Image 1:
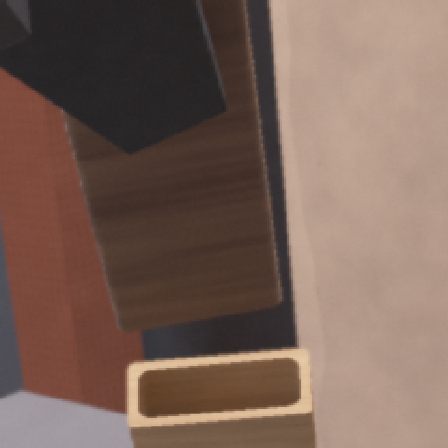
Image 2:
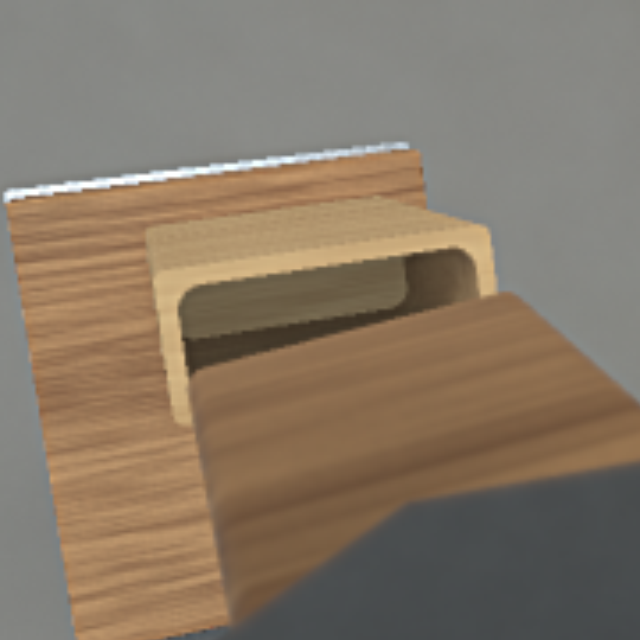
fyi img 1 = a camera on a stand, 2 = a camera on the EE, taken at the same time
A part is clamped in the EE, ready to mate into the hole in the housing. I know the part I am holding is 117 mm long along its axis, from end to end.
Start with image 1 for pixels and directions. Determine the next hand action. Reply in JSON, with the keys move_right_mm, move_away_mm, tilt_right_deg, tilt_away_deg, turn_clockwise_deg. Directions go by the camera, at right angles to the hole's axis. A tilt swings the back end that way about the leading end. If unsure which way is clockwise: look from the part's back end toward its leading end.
{"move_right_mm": 1.3, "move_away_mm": 1.5, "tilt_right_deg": 1, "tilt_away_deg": 7, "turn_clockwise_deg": 6}
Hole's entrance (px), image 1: (218, 387)
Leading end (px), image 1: (196, 295)
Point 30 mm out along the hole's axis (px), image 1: (201, 275)
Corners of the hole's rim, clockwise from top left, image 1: (138, 370), (298, 356), (301, 405), (137, 419)
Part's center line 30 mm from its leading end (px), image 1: (175, 185)
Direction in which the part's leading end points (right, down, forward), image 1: [0.15, 0.46, 0.87]
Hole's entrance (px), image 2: (336, 322)
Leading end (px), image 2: (369, 386)
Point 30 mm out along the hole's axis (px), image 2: (386, 370)
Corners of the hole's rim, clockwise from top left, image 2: (174, 288), (473, 244), (487, 354), (191, 405)
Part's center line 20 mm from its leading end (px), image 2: (417, 468)
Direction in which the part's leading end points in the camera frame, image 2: [-0.31, -0.20, 0.93]
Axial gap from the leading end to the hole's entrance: 27 mm
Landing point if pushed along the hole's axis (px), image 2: (327, 340)
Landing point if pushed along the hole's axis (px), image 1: (212, 395)
